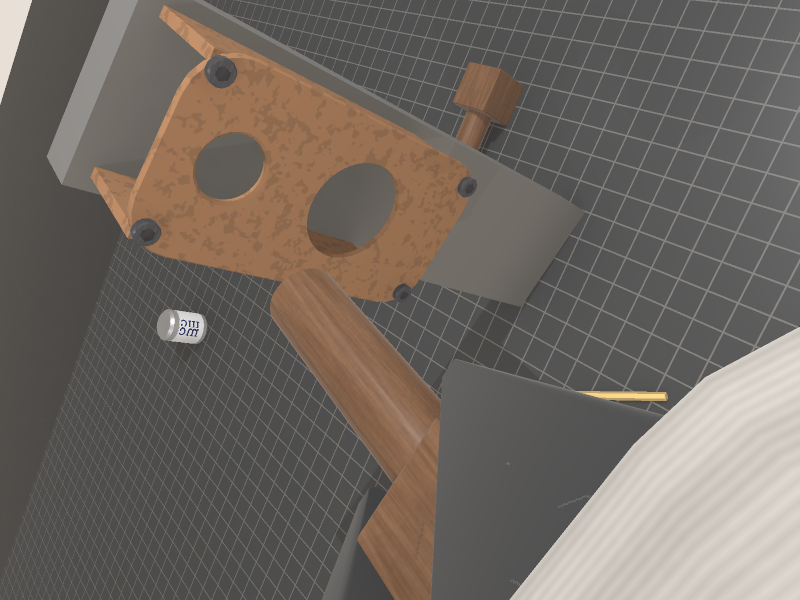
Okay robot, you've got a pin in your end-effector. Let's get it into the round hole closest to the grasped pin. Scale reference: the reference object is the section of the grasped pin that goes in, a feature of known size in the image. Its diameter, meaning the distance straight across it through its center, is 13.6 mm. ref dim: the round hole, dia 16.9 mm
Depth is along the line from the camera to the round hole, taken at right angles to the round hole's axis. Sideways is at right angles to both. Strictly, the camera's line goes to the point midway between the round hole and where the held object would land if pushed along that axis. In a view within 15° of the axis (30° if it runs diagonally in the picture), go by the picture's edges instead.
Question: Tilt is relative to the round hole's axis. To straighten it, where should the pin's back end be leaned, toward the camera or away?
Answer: It should be leaned away from the camera.
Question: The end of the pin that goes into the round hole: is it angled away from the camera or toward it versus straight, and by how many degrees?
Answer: Away from the camera, 2°
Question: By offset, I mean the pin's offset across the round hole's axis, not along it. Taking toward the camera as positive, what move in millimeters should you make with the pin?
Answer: 2.5 mm
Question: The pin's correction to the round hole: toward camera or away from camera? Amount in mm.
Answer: Toward camera, 2.5 mm.
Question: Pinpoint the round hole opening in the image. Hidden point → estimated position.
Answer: (232, 169)
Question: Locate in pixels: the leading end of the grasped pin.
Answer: (303, 299)
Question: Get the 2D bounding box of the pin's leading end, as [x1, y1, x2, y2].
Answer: [269, 268, 334, 328]
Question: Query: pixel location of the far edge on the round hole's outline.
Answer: (252, 193)
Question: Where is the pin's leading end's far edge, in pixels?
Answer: (319, 317)
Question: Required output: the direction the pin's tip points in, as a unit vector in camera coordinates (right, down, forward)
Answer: [-0.54, -0.55, 0.64]
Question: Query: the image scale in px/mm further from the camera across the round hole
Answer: 3.8
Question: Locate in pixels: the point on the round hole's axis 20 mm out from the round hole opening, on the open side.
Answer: (271, 212)
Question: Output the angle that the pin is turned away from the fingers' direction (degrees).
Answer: 38°
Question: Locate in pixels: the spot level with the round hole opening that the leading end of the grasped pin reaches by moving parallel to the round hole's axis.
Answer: (216, 195)
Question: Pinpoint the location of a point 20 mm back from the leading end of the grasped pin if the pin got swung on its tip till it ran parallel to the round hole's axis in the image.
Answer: (357, 364)
